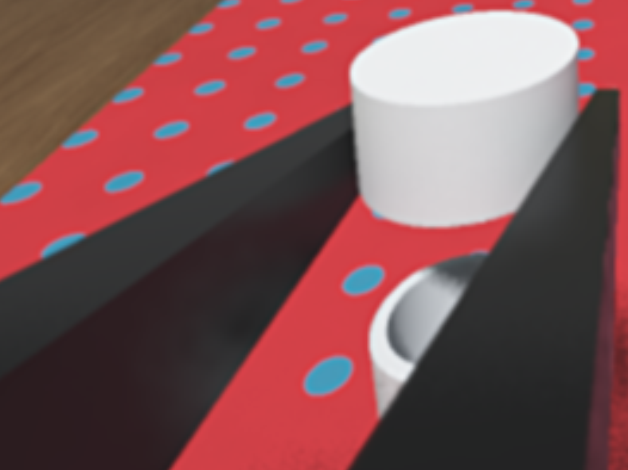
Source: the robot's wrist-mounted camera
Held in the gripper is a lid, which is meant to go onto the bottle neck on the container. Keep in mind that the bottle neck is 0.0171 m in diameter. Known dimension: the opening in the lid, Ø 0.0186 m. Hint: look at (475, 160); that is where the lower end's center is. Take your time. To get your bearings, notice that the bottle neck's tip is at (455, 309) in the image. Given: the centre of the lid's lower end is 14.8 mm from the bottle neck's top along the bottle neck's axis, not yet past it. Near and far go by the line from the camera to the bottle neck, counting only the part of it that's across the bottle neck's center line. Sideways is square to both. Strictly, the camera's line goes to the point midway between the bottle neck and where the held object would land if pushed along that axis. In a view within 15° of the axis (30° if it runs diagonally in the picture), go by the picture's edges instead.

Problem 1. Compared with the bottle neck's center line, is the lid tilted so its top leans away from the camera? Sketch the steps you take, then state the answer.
Lower end at (475, 160)
10 mm back along its center line: (470, 76)
If it were straight, that would be at (468, 79)
The difference has a component of 2.5 px away from the camera
At about 4.43 px/mm, that's 2.5 / 4.43 = 0.6 mm
Its top leans asin(0.6 / 10) = 3° that way, so its lower end points towards the camera
Answer: yes
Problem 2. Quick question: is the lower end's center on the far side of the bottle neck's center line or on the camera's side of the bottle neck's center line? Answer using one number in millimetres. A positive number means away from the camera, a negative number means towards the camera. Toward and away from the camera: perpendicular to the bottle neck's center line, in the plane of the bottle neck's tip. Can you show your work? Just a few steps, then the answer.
Lower end at (475, 160), bottle neck at (455, 309)
Gap along the axis ≈ 14.8 mm
Pushed straight on, it lands at (484, 273)
Its miss has a component of 26.8 px away from the camera
Scale that way ≈ 6.57 px/mm
Offset = 26.8 / 6.57 = 4.1 mm
Answer: 4.1
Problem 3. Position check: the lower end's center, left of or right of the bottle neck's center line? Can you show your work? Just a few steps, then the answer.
Lower end at (475, 160), bottle neck at (455, 309)
Gap along the axis ≈ 14.8 mm
Pushed straight on, it lands at (484, 273)
Its miss has a component of 31.8 px right
Scale that way ≈ 9.73 px/mm
Offset = 31.8 / 9.73 = 3.3 mm
Answer: right
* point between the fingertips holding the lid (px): (506, 99)
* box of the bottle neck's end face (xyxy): [369, 251, 535, 380]
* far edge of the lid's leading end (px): (469, 112)
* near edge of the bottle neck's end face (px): (459, 374)
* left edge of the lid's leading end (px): (360, 184)
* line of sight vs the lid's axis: 60 degrees
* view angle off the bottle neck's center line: 48 degrees
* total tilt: 3 degrees
